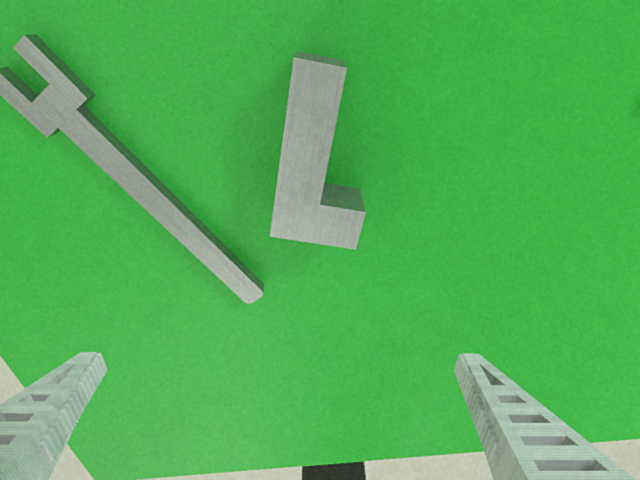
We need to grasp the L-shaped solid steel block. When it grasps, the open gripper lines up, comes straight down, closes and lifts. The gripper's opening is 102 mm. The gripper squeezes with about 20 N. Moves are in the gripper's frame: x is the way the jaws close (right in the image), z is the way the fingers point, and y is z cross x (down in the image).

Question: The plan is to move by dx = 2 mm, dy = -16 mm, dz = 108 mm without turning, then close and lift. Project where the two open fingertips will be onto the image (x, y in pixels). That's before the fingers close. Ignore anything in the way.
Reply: (199, 174) and (400, 176)

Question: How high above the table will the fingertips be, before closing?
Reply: 28 mm

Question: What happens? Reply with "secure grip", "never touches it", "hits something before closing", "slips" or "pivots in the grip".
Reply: secure grip
